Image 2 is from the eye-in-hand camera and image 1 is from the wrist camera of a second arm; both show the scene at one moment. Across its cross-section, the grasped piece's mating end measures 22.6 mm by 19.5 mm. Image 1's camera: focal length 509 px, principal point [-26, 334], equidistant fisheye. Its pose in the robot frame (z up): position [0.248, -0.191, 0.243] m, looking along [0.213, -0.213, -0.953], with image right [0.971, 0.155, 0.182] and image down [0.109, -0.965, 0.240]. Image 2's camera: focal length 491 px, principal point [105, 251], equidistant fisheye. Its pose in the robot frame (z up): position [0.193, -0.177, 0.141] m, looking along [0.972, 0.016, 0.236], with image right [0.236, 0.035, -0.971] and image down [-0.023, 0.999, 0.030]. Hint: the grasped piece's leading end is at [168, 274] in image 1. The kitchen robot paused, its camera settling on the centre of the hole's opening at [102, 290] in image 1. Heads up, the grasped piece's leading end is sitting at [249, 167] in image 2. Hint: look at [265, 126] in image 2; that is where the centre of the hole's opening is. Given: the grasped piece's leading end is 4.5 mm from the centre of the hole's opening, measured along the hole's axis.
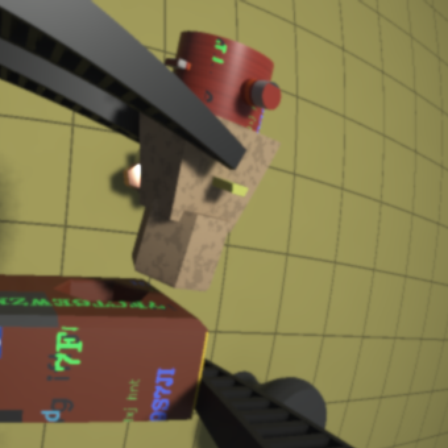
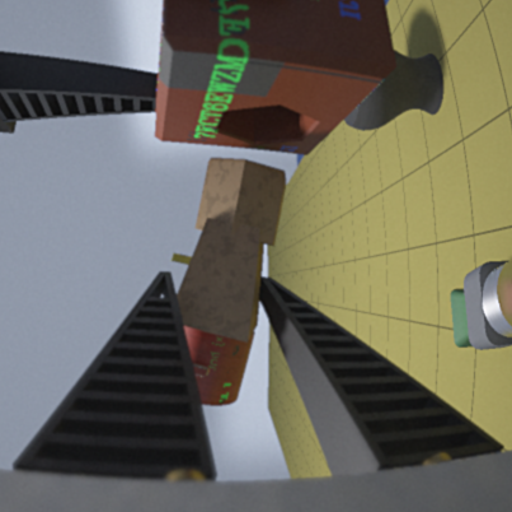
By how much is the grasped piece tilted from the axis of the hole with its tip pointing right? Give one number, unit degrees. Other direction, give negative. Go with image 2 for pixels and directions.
10
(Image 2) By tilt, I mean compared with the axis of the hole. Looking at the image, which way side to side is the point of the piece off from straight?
Right
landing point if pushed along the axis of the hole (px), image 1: [166, 292]
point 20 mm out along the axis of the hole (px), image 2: [265, 214]
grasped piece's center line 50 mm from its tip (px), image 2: [208, 359]
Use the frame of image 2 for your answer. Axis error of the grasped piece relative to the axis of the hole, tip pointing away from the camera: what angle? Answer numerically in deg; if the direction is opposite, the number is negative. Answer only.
-7
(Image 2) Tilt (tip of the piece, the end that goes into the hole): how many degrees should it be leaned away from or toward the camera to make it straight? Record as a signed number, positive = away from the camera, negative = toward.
7°
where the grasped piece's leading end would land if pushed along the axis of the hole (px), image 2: [249, 150]
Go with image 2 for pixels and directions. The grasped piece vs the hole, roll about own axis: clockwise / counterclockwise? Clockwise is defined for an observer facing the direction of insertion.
counterclockwise
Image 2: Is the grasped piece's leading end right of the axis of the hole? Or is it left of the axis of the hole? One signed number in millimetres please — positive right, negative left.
-3.8
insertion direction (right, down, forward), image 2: [0.08, -0.99, 0.12]
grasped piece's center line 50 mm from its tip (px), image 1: [221, 81]
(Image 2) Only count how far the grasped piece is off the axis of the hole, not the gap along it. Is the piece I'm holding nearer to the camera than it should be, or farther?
It's farther than it should be.
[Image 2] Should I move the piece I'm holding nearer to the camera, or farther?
I should move it nearer.
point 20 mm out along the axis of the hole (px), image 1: [108, 208]
